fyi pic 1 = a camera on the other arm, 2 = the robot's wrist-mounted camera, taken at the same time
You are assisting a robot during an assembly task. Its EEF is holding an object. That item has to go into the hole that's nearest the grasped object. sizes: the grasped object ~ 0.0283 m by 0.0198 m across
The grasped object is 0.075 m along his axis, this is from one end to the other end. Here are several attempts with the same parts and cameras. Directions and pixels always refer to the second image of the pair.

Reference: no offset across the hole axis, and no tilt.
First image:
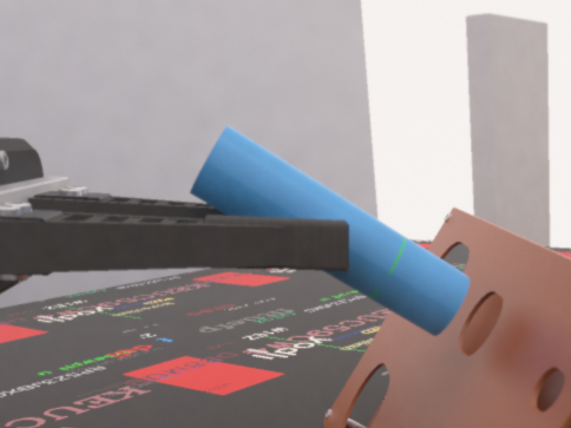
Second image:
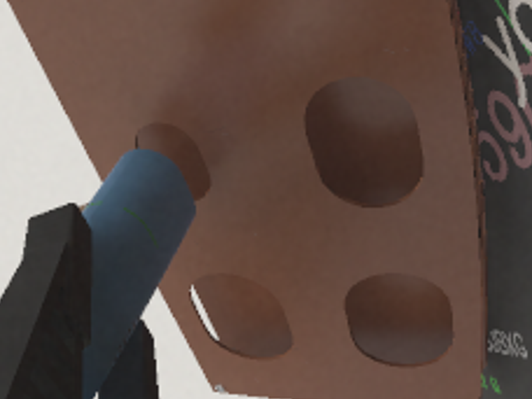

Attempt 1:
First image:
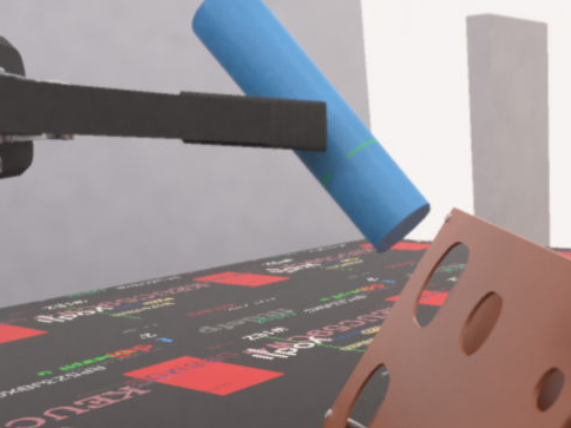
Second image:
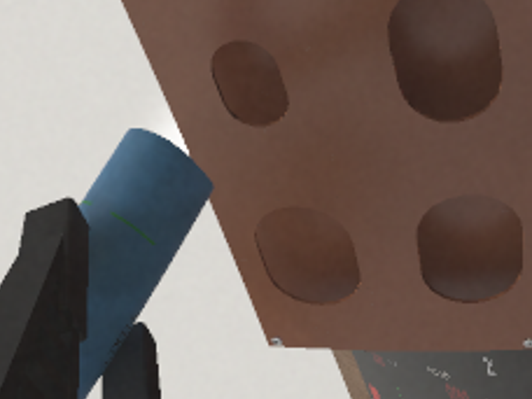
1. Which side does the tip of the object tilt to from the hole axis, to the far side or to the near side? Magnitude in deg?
26 degrees to the near side

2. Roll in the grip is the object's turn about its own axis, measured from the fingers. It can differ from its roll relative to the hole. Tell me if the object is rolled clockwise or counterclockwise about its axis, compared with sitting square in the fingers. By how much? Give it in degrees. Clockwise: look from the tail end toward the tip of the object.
1 degree counterclockwise

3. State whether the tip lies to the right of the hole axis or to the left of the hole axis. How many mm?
8.6 mm left
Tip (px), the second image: (170, 161)
